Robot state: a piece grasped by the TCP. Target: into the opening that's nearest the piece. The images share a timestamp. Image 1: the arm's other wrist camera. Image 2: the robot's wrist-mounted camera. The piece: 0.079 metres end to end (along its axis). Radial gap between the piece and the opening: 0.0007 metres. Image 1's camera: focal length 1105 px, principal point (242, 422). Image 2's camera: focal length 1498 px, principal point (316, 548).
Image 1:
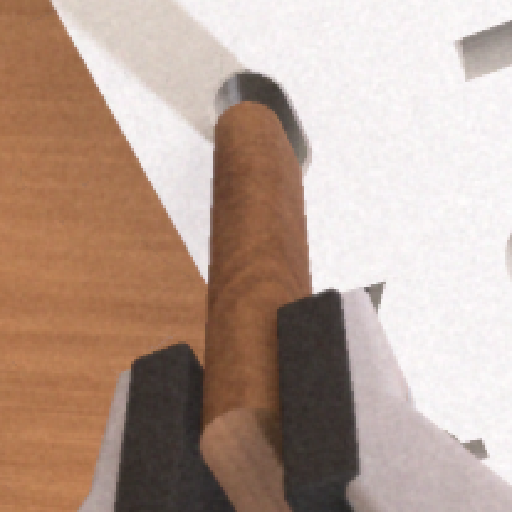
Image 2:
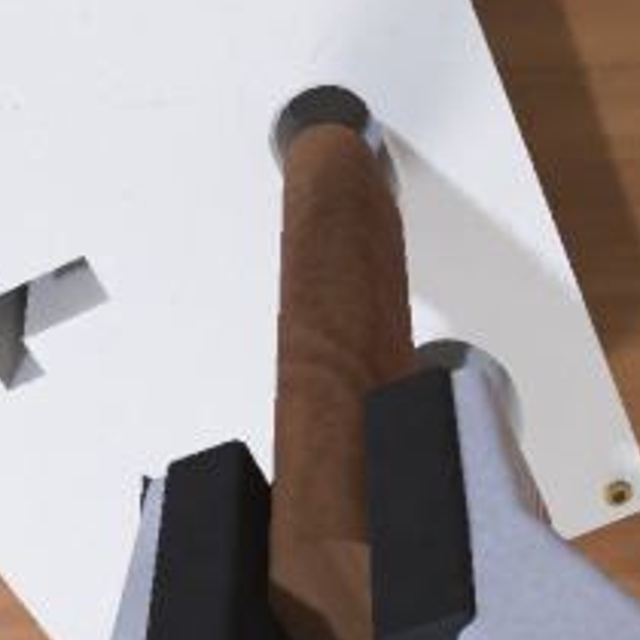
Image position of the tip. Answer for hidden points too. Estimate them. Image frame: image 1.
(258, 156)
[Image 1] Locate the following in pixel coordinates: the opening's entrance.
(260, 132)
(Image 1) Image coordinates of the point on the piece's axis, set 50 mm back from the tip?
(262, 328)
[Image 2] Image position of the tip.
(344, 197)
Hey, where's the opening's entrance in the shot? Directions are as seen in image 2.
(340, 166)
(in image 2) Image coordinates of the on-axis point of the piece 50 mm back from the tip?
(350, 432)
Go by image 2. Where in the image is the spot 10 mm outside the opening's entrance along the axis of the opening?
(348, 199)
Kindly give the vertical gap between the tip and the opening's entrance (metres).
0.009 m
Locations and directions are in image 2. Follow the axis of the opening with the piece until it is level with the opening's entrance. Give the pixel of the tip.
(336, 168)
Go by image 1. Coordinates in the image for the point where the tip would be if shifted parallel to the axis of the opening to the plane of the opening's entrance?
(263, 131)
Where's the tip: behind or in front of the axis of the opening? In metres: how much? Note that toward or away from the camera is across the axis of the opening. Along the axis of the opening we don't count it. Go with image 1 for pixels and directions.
0.000 m
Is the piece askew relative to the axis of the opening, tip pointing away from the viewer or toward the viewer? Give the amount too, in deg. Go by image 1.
away, 3 degrees
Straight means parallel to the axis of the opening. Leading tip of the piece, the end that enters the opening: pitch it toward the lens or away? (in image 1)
Toward the lens
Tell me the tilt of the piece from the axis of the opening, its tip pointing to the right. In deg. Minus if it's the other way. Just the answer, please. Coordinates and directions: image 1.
-5
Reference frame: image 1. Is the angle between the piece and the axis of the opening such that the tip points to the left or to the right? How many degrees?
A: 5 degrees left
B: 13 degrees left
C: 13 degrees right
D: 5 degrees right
A
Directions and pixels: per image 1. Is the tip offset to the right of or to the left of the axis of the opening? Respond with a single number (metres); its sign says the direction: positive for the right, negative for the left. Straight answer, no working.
0.000
